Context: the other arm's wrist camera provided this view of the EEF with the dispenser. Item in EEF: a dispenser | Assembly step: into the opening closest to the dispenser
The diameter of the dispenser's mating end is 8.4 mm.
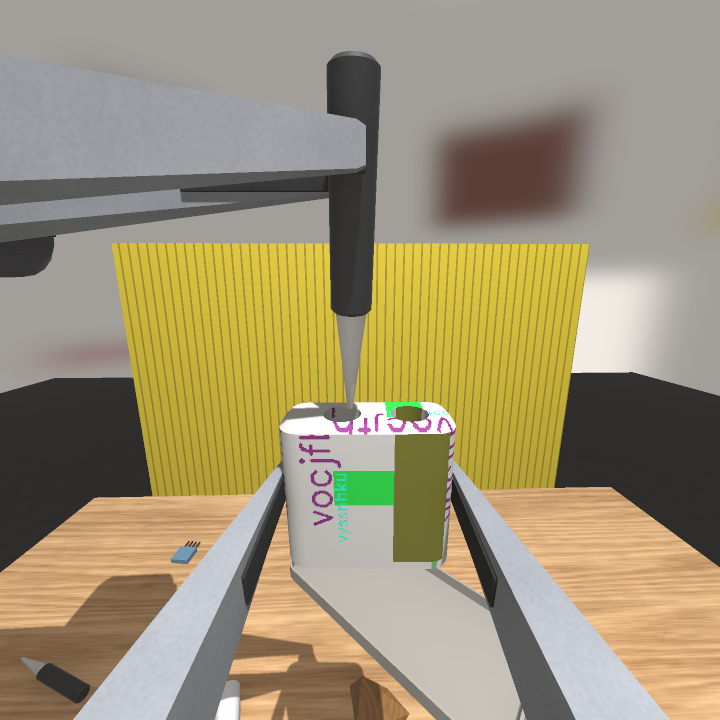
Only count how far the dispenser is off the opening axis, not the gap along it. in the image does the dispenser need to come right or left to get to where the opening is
left
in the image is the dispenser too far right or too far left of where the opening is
too far right
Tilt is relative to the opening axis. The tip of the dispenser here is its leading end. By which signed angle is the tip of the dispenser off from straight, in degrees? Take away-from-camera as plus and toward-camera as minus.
+11°
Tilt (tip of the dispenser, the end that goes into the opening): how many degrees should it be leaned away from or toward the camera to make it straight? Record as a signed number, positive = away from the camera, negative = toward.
-11°
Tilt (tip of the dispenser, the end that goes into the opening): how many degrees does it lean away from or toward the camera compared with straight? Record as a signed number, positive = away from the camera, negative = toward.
11°
